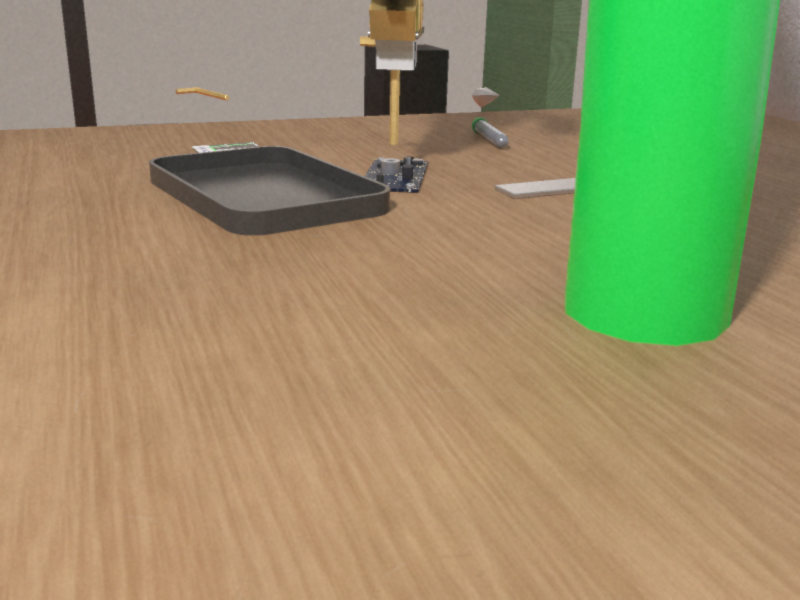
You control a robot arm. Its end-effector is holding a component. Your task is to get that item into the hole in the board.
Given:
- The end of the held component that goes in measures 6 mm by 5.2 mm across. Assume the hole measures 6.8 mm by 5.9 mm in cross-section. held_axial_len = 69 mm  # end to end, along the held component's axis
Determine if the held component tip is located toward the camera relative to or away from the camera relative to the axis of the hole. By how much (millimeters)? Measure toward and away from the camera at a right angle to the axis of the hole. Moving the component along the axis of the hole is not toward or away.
Can't tell exactly from this view: probably between 10.0 mm toward and 4.0 mm away. A closer look or another angle would help.
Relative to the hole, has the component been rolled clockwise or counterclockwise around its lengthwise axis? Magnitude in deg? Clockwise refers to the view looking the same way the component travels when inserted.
Can't tell exactly from this view: probably between 36° clockwise and 17° counterclockwise. I'd look again from closer, or from another side.
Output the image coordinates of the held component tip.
[393, 144]
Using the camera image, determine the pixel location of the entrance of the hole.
[390, 160]
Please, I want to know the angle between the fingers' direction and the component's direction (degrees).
0°
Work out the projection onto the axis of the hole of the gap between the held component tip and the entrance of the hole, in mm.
10.7 mm
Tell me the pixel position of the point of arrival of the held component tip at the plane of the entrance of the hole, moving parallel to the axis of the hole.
[393, 160]
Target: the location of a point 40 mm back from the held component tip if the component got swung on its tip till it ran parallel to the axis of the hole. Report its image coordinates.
[394, 83]
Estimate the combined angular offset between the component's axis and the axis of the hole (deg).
0°
